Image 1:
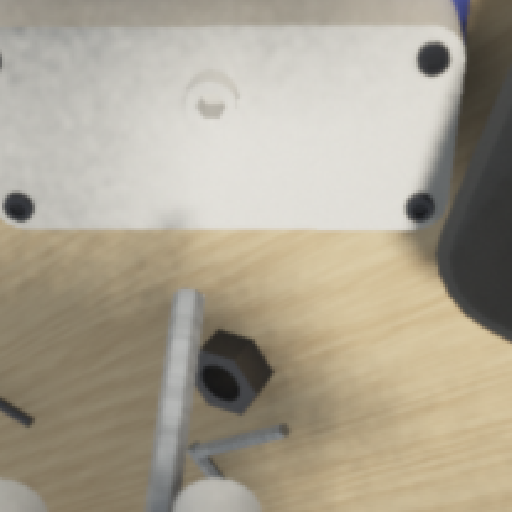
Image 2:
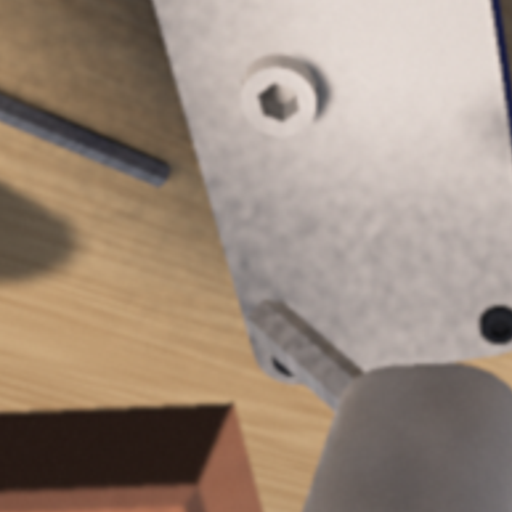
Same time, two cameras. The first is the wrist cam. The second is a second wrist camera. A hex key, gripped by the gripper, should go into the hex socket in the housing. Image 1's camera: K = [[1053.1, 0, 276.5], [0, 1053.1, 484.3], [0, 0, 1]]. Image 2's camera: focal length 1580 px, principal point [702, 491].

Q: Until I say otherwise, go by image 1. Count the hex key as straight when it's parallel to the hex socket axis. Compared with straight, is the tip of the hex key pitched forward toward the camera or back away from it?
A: The tip is pitched forward toward the camera.

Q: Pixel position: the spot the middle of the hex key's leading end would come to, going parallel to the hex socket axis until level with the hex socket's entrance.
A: [215, 105]

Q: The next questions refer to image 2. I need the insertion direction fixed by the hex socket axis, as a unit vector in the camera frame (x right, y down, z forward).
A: [-0.19, -0.60, 0.77]

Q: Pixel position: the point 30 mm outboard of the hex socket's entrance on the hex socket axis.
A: [274, 213]

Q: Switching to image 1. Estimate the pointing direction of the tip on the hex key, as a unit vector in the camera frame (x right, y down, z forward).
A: [0.10, -0.97, 0.21]

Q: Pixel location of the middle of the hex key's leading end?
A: [189, 293]

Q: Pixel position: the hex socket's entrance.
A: [210, 106]

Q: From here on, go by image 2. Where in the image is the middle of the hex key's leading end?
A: [266, 317]

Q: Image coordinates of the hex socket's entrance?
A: [278, 102]

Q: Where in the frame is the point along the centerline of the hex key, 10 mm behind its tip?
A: [318, 364]

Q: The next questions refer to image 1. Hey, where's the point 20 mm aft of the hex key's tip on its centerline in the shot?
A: [172, 428]

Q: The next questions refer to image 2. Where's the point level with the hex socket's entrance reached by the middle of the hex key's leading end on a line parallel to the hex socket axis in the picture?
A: [276, 96]

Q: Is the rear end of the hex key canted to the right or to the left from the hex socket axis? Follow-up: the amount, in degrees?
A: 30° right

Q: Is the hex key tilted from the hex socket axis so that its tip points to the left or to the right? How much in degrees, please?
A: 30° left
